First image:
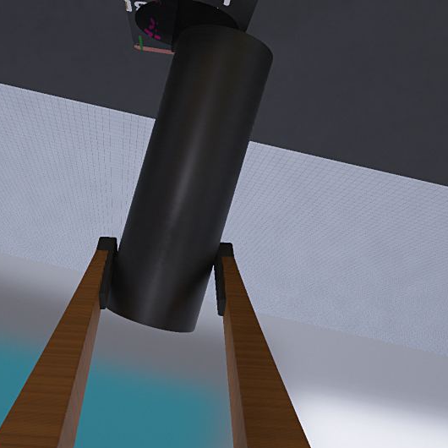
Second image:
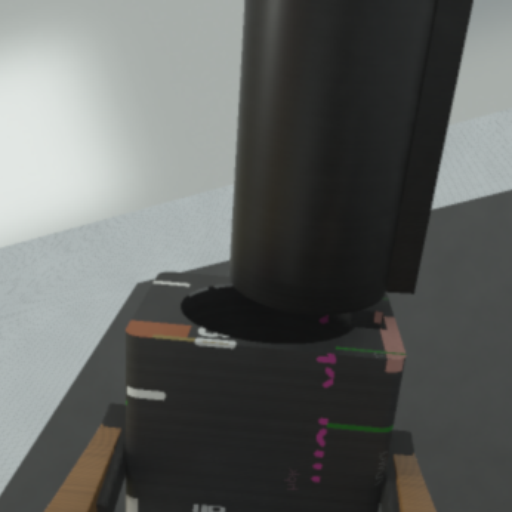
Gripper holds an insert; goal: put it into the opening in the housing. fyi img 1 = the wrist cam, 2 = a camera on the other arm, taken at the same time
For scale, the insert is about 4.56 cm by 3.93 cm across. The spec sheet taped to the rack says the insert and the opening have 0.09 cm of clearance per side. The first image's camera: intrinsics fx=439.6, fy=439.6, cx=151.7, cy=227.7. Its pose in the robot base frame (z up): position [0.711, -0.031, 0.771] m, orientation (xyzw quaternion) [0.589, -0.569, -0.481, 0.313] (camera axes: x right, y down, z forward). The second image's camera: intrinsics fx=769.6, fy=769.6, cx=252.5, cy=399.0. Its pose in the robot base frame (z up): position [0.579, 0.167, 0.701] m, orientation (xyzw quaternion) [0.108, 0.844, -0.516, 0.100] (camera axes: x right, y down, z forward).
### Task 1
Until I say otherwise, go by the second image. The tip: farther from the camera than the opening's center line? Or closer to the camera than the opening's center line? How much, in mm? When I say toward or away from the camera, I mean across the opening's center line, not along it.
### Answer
17 mm farther

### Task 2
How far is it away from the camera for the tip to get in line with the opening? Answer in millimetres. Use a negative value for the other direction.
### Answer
-17

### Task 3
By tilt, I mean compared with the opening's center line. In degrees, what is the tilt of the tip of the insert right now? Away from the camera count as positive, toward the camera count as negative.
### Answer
+7°

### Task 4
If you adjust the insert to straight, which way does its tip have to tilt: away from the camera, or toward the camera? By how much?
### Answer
Toward the camera, 7 degrees

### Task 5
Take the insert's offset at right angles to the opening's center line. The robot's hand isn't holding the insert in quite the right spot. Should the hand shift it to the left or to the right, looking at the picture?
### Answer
It should shift it to the left.

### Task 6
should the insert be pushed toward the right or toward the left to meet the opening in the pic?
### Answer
toward the left

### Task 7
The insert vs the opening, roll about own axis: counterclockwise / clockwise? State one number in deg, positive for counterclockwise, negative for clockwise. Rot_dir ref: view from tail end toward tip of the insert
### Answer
4
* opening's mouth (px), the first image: [186, 26]
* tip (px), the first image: [225, 49]
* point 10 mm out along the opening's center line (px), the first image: [182, 52]
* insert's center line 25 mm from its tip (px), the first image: [208, 108]
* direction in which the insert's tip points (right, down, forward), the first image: [0.28, -0.96, -0.01]
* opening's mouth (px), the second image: [269, 310]
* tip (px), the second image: [307, 278]
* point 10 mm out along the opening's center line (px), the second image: [273, 268]
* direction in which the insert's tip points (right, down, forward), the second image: [-0.07, 0.84, 0.54]
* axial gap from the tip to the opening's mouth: 3 mm
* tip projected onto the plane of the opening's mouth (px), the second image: [306, 290]
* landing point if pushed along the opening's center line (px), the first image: [226, 42]
